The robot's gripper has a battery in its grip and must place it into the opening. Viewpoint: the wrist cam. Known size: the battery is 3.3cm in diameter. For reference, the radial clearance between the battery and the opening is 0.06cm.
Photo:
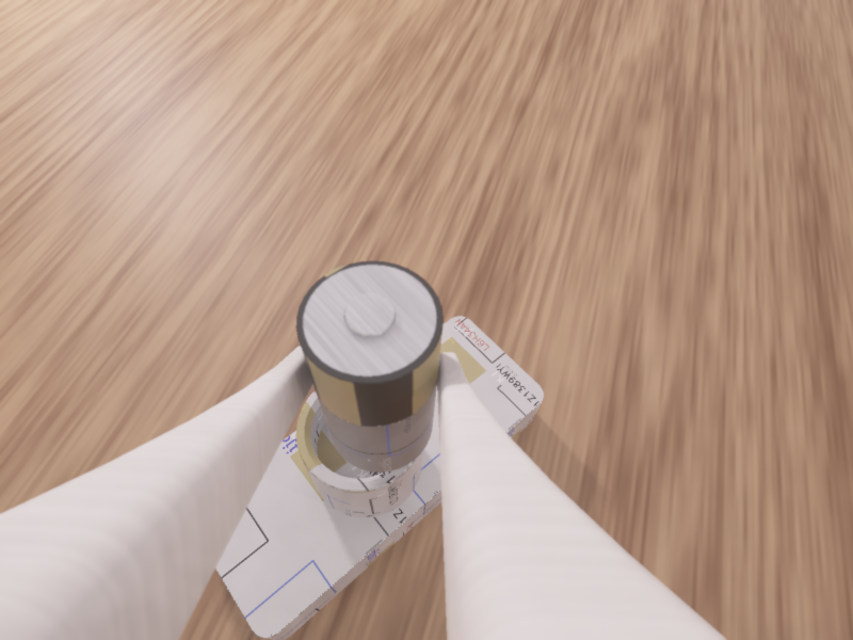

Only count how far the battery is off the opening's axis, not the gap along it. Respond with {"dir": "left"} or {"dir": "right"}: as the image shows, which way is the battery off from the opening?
{"dir": "right"}
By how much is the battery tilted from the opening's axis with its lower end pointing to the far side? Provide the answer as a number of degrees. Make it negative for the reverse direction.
0
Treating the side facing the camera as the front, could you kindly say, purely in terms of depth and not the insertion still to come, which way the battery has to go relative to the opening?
Toward the back
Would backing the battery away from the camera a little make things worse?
No
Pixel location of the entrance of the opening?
[360, 426]
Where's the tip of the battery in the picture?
[381, 421]
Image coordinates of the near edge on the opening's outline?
[367, 475]
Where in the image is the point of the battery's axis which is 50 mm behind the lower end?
[372, 341]
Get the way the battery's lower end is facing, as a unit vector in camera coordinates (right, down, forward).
[-0.03, 0.55, 0.84]
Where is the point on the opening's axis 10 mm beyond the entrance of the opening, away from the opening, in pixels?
[358, 415]
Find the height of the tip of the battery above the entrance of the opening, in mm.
11.4 mm
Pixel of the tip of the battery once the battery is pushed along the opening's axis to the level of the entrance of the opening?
[382, 434]
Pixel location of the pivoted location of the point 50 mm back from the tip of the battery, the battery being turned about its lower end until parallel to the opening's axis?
[372, 341]
